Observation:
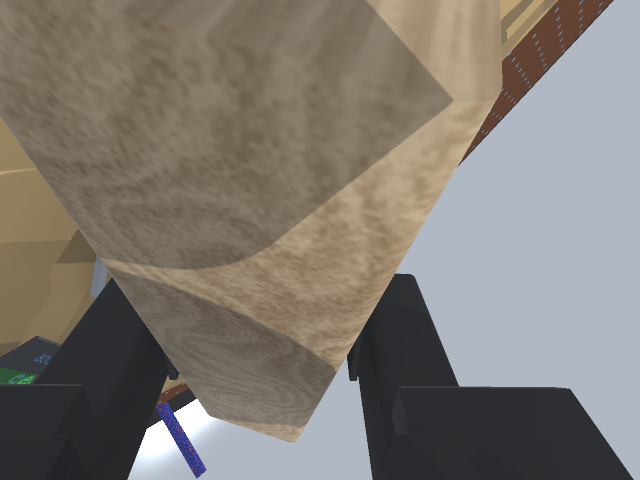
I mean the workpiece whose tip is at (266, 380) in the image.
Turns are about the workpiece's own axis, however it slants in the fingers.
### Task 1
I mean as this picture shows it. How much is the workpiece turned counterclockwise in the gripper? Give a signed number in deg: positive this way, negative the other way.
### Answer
-16
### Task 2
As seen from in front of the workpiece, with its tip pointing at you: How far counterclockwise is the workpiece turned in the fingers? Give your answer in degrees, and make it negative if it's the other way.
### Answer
16
